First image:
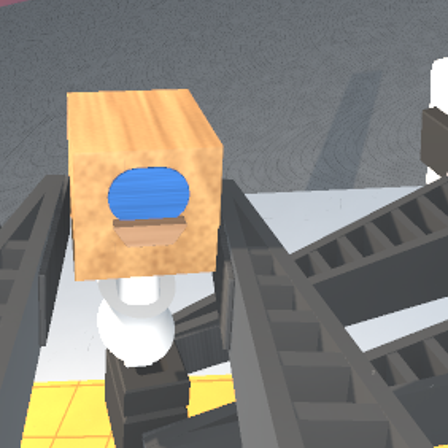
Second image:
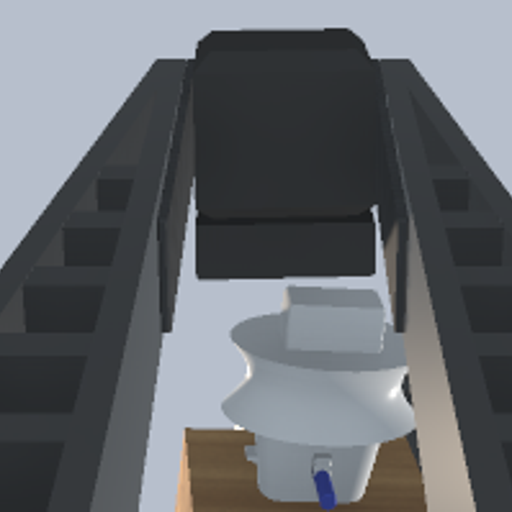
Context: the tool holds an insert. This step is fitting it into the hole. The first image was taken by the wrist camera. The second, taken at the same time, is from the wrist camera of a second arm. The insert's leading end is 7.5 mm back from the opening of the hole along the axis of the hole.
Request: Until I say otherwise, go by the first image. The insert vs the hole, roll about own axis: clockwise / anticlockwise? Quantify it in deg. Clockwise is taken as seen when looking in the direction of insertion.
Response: 5.8° clockwise
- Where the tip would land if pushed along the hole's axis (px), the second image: (335, 239)
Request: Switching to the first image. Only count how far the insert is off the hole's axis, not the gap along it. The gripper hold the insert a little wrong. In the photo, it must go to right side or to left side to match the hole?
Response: Right side
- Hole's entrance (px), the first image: (146, 348)
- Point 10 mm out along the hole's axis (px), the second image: (284, 333)
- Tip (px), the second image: (335, 297)
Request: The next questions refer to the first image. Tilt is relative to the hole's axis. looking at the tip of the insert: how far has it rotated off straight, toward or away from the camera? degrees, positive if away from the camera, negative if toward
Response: -7.1°
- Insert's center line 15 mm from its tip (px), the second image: (320, 411)
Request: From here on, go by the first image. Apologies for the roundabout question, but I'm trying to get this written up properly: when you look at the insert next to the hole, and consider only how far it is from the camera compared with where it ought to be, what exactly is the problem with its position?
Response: It's too close to the camera
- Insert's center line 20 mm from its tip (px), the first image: (136, 255)
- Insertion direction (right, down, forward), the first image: [-0.03, 0.92, 0.39]
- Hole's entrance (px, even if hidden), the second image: (283, 254)
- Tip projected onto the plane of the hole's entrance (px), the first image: (134, 375)
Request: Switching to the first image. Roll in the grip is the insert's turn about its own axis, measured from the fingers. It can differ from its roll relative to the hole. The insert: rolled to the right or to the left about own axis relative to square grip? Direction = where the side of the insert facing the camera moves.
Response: Right
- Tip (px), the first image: (135, 346)
